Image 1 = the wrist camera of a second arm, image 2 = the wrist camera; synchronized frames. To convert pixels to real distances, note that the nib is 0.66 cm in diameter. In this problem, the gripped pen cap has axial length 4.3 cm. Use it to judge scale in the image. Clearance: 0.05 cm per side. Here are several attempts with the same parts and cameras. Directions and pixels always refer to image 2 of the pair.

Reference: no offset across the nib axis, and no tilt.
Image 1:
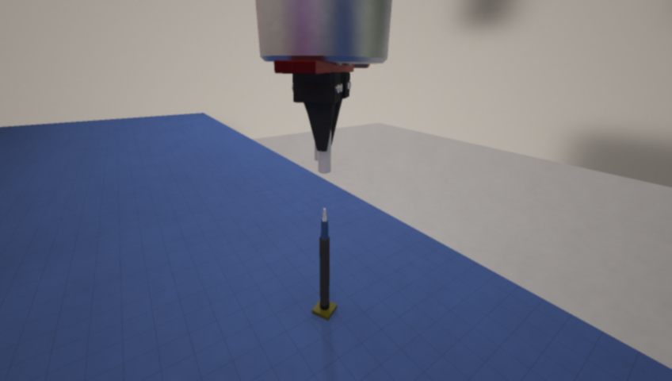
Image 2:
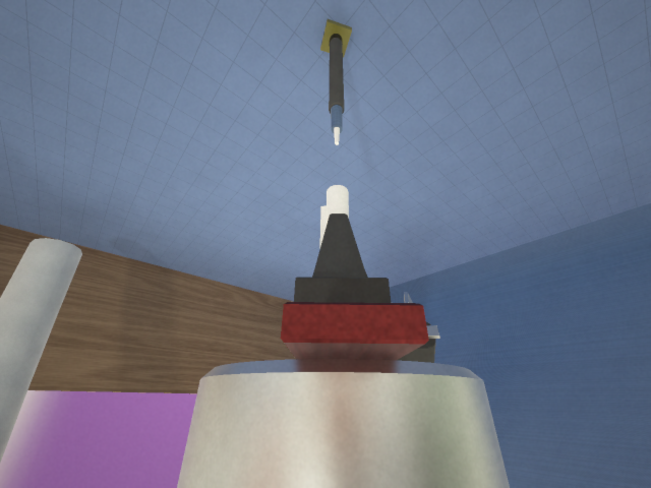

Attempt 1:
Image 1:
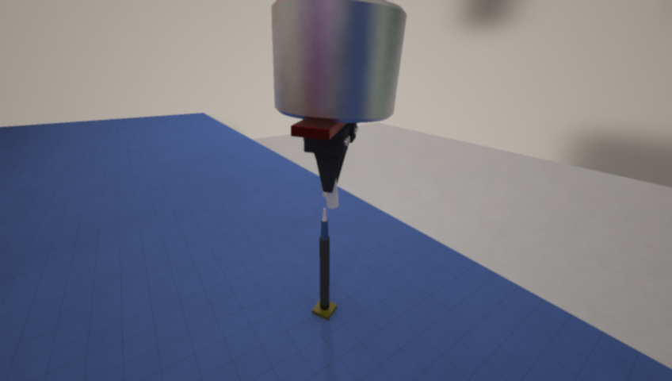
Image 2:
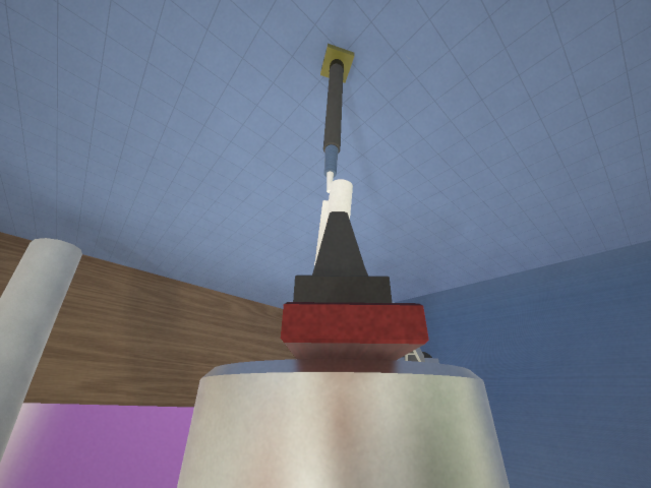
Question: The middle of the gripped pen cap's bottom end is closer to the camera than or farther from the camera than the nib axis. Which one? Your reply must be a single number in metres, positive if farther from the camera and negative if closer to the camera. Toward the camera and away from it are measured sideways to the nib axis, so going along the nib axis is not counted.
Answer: -0.0057
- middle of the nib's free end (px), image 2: [329, 191]
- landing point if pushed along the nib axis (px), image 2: [341, 183]
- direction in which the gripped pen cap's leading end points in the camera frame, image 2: [0.11, -0.94, 0.33]

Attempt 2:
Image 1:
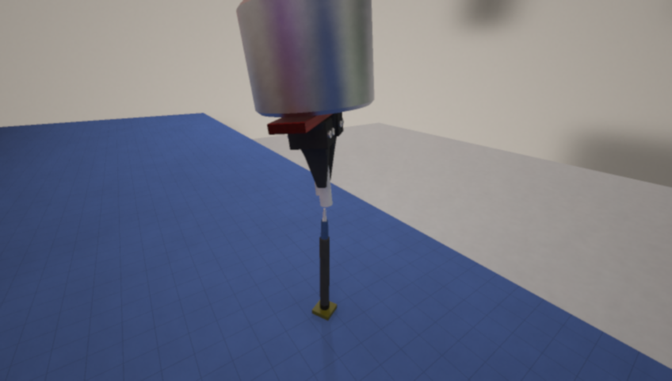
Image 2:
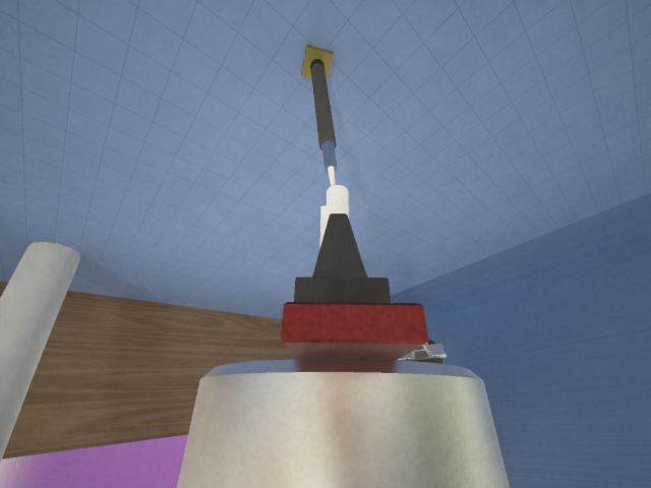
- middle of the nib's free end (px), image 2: [333, 185]
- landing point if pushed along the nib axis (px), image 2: [336, 185]
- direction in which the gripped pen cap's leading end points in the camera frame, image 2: [0.01, -0.87, 0.49]

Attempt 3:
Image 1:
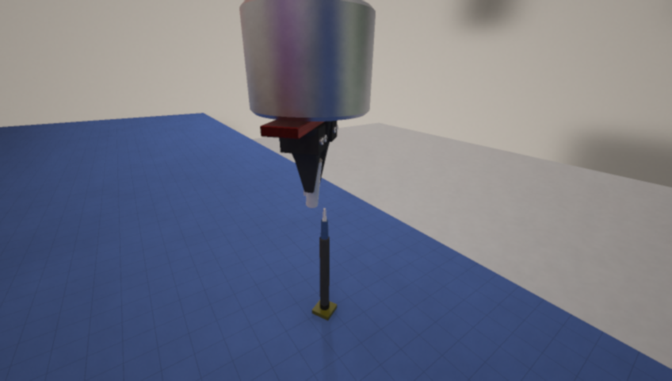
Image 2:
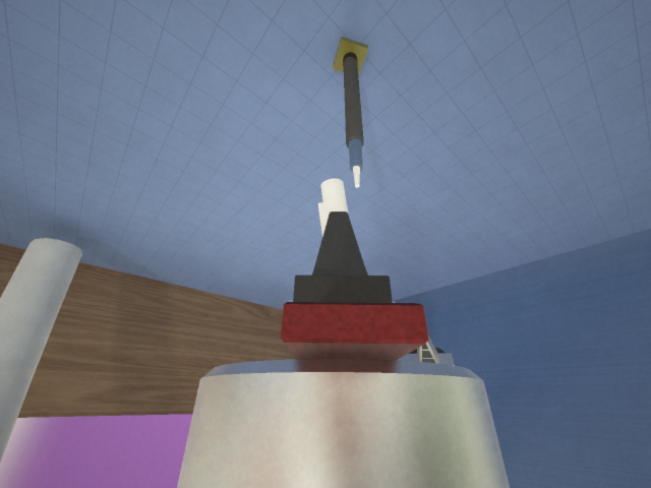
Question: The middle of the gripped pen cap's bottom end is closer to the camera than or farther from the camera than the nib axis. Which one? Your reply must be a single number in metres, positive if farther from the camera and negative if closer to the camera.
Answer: -0.0034
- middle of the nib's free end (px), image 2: [357, 185]
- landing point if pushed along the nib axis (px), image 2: [331, 181]
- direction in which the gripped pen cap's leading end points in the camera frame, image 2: [-0.14, -0.95, 0.29]

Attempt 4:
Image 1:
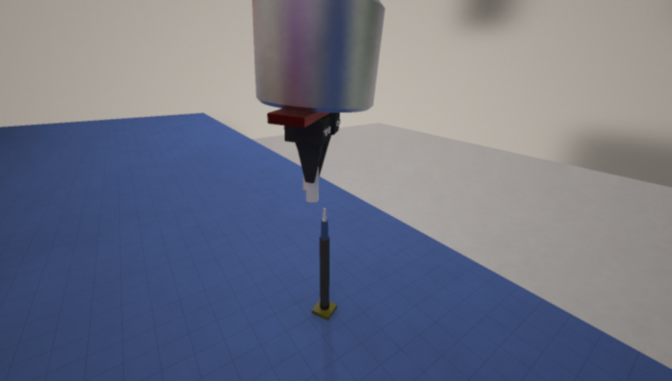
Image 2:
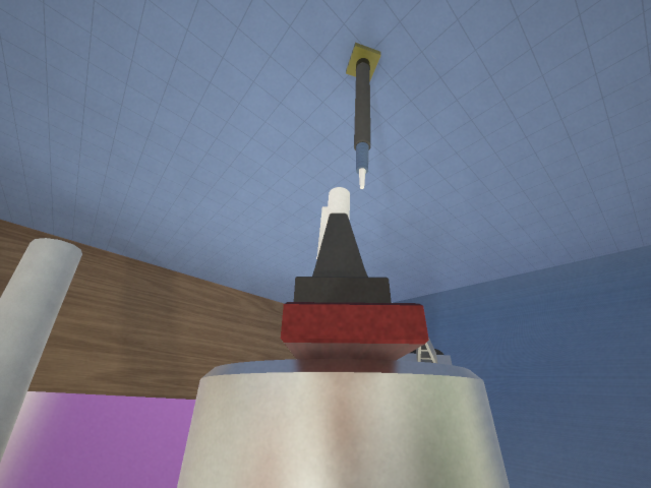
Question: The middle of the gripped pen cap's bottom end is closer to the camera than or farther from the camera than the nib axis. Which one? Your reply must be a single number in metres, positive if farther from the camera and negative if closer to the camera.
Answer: -0.0016
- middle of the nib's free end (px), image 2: [362, 187]
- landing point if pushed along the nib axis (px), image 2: [340, 185]
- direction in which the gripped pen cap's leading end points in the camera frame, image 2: [0.07, -0.83, 0.55]
